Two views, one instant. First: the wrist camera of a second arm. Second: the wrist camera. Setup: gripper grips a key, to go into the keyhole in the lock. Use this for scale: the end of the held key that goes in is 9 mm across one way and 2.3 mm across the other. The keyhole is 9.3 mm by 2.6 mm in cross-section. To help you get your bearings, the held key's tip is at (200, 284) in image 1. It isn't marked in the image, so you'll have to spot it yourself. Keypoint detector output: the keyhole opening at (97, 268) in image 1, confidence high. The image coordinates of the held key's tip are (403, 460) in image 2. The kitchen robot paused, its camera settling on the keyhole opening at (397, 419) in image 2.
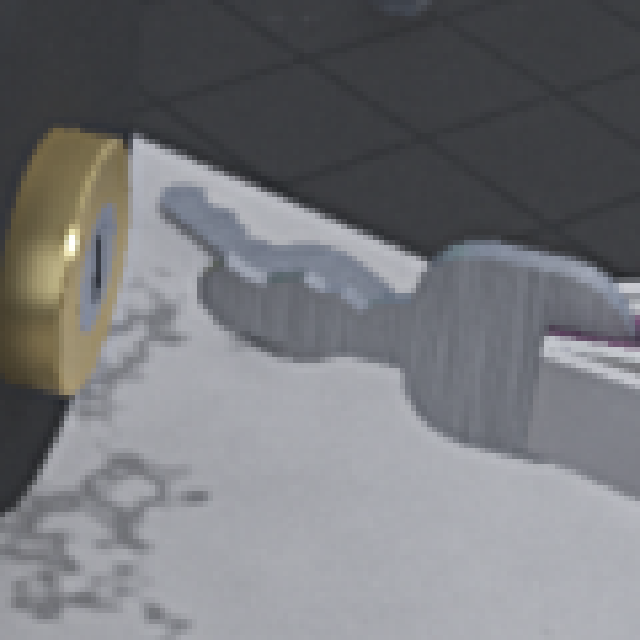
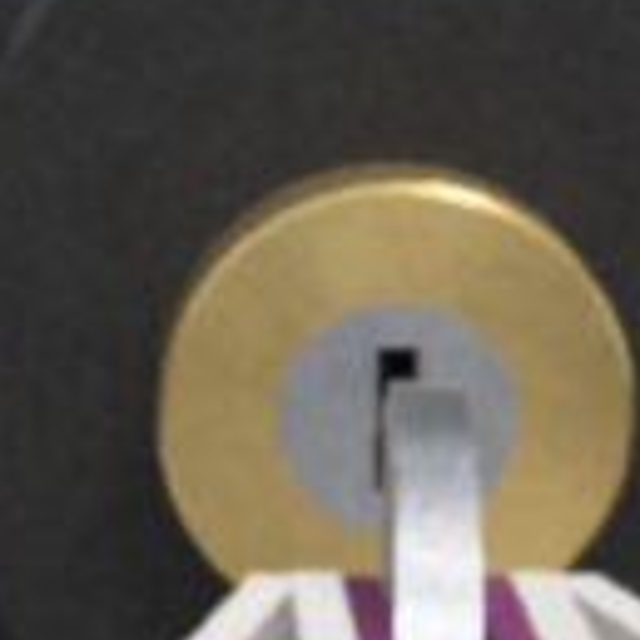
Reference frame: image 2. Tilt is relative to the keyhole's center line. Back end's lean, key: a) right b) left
b
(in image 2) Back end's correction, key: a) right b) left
a
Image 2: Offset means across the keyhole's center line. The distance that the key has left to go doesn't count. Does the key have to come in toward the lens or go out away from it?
out
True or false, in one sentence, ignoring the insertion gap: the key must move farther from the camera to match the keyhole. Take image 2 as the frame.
True, it must move farther from the camera.
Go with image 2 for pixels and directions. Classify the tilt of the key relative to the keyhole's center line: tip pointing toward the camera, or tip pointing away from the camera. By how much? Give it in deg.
Away, 2°
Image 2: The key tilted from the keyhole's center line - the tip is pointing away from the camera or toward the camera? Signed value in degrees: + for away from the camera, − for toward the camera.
+2
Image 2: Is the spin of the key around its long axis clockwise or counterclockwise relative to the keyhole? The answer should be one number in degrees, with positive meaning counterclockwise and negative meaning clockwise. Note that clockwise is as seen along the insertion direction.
0
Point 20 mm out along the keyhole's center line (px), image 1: (269, 301)
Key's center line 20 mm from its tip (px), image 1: (373, 322)
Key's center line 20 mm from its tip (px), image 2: (414, 568)
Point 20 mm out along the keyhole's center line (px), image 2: (428, 518)
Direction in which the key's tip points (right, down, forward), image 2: [0.05, -0.16, 0.99]
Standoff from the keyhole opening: 12.1 mm
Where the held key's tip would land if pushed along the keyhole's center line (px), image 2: (386, 404)
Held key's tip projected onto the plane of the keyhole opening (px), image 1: (96, 264)
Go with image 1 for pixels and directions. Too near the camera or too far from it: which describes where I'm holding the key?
Too near the camera.
